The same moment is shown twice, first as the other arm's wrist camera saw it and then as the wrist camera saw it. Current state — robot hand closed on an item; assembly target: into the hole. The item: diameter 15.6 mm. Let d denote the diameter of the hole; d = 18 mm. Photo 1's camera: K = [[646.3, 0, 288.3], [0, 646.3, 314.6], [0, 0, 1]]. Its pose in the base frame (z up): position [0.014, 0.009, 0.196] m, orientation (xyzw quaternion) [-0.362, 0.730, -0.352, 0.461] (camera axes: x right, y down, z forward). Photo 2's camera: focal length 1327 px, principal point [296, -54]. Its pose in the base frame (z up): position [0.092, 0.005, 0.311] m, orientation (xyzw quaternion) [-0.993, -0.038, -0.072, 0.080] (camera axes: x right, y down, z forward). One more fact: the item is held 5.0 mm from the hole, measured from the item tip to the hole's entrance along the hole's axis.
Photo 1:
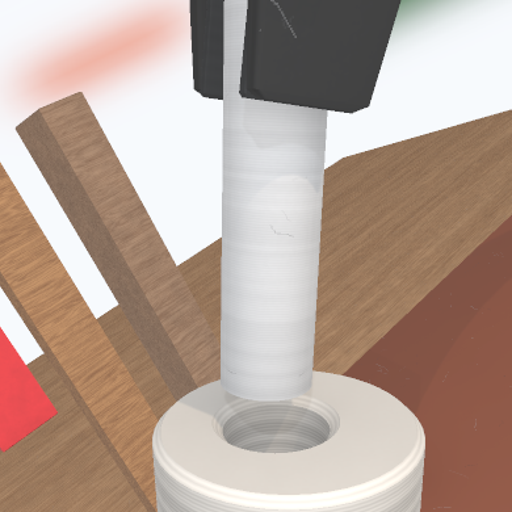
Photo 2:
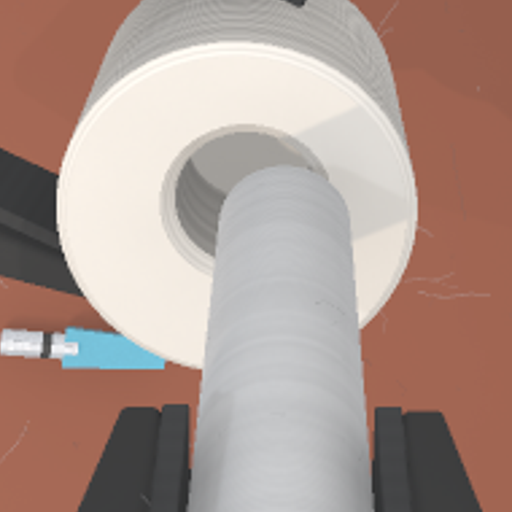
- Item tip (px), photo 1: [266, 381]
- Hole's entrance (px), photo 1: [276, 419]
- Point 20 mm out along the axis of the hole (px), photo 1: [275, 305]
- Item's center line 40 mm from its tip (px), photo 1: [274, 137]
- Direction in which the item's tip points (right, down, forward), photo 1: [-0.04, 0.95, 0.31]
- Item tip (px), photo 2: [284, 225]
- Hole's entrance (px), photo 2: [246, 205]
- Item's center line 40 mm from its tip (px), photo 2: [281, 446]
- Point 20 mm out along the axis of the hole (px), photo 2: [240, 287]
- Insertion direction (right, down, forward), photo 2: [0.00, -0.25, 0.97]
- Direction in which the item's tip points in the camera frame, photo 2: [0.00, -0.29, 0.96]
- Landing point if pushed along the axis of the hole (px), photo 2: [284, 206]
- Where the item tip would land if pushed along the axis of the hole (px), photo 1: [266, 407]

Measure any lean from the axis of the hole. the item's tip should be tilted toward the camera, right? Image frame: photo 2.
no

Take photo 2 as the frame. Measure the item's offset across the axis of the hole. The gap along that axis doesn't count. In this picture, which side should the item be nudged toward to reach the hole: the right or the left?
It should be nudged toward the left.

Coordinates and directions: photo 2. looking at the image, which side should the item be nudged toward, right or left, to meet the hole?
left

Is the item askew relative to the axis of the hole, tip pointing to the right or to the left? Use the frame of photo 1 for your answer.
Left

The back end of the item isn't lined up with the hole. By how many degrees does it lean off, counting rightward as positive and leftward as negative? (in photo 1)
+2°
